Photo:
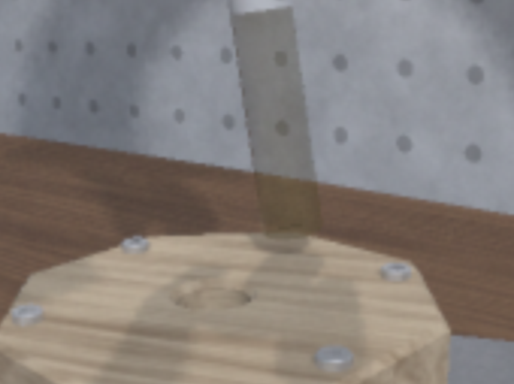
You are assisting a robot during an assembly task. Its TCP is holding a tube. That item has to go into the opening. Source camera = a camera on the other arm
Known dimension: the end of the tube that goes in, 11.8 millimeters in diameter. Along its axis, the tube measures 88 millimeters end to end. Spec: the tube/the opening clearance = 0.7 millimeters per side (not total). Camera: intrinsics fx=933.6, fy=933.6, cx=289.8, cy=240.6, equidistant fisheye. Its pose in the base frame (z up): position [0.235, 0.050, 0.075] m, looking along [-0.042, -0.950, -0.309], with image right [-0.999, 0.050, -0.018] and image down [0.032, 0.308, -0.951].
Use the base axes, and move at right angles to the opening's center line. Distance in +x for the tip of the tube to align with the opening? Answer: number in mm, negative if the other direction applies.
15.4
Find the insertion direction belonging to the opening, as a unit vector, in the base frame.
[0.00, 0.00, -1.00]
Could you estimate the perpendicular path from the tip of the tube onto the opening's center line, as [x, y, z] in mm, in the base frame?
[15.4, 18.3, 0.0]
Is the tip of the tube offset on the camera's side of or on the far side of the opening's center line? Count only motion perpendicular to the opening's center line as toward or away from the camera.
far side
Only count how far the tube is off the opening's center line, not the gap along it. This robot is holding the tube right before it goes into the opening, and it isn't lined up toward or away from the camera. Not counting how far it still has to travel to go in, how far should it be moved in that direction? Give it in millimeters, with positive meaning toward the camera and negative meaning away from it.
+18.4 mm
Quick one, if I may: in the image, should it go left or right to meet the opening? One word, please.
left
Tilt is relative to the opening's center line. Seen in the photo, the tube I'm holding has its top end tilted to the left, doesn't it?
Yes
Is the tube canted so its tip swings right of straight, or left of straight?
Right
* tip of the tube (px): (293, 232)
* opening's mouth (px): (213, 293)
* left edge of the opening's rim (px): (176, 294)
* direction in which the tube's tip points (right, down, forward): [0.14, 0.95, 0.26]
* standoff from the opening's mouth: 5.3 mm
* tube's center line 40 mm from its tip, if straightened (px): (289, 27)
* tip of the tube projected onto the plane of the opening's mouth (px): (293, 257)
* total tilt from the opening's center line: 7°
